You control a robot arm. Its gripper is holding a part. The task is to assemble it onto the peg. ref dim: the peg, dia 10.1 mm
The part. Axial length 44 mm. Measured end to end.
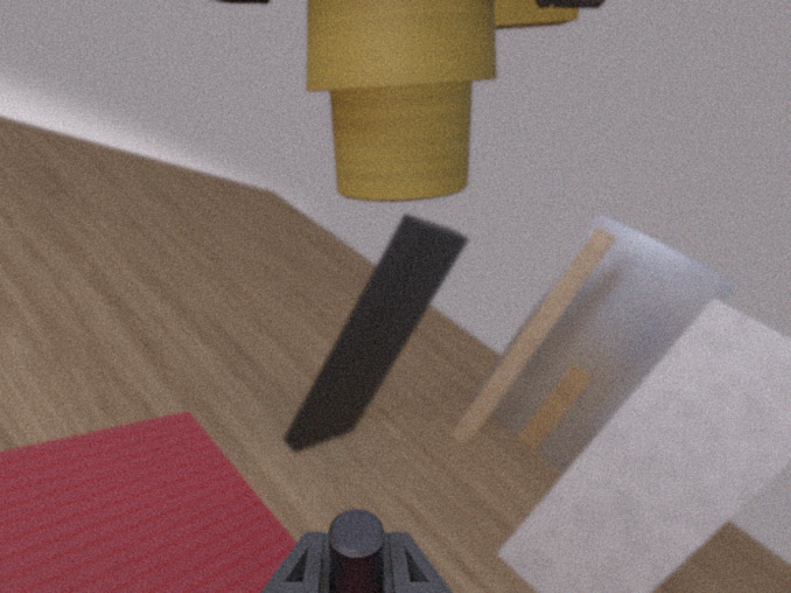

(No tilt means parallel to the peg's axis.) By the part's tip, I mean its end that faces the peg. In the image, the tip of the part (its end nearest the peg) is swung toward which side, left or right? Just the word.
right

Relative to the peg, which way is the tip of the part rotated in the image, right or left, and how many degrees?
Right, 3.5 degrees

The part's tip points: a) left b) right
b

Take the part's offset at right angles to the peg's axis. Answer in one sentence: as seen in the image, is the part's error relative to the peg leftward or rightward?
Its error is rightward.

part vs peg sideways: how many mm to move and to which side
5.2 mm, left

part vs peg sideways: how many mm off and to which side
5.2 mm, right

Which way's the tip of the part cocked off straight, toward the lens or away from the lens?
Toward

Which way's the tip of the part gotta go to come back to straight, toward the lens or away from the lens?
Away

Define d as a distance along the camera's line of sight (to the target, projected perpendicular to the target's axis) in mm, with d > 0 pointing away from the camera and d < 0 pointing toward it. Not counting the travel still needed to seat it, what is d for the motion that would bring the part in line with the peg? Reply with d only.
1.8

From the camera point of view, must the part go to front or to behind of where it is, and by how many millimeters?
To behind, 1.8 mm

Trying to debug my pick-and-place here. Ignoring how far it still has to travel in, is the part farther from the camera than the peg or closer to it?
Closer
